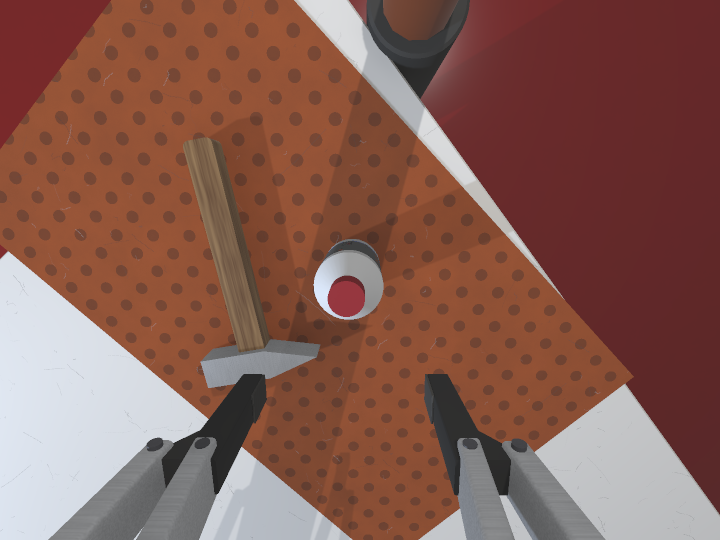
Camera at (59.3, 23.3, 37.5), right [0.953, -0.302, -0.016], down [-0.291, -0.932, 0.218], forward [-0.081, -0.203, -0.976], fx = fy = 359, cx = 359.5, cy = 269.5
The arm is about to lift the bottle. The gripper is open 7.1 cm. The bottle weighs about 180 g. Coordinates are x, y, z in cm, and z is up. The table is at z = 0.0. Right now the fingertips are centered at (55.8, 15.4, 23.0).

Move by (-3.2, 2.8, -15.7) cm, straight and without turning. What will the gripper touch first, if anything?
The bottle

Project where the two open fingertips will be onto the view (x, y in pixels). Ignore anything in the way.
(269, 272) and (351, 272)
